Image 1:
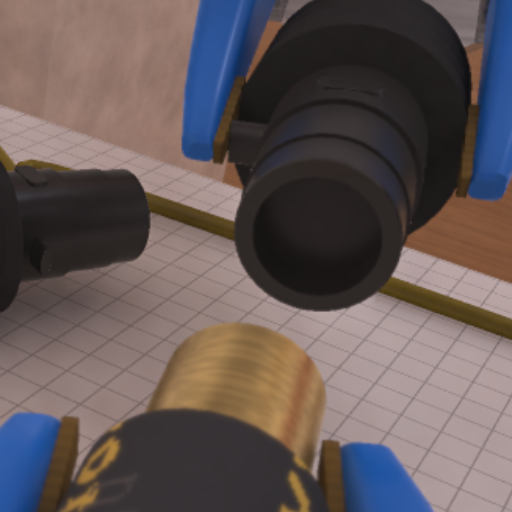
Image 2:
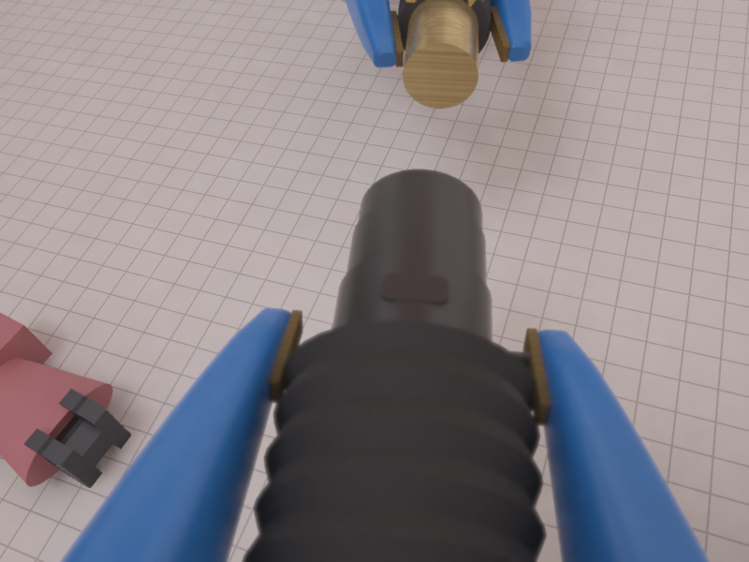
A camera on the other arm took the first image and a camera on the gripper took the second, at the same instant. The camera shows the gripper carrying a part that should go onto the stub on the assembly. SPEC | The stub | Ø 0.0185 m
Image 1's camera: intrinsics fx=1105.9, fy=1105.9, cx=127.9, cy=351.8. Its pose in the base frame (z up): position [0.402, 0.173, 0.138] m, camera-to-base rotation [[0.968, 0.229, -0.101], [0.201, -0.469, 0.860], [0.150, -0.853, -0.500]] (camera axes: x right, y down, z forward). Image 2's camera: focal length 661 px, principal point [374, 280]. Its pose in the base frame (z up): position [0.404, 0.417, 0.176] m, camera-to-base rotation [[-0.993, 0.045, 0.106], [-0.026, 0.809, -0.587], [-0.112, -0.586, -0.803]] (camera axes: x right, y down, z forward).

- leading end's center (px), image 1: [316, 238]
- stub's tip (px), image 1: [243, 394]
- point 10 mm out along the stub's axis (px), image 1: [259, 351]
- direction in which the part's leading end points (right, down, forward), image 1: [-0.27, 0.50, -0.83]
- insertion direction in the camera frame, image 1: [-0.27, 0.50, -0.83]
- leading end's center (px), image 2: [420, 214]
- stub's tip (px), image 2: [440, 77]
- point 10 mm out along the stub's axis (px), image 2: [438, 102]
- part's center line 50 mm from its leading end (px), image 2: [403, 442]
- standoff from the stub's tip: 46 mm
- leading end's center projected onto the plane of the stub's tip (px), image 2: [430, 80]
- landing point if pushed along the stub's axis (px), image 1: [262, 405]
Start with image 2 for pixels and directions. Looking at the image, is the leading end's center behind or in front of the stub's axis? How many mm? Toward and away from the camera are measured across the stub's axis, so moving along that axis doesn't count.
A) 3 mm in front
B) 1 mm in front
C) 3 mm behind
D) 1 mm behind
D
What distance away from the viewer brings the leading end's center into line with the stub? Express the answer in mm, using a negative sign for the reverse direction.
-1
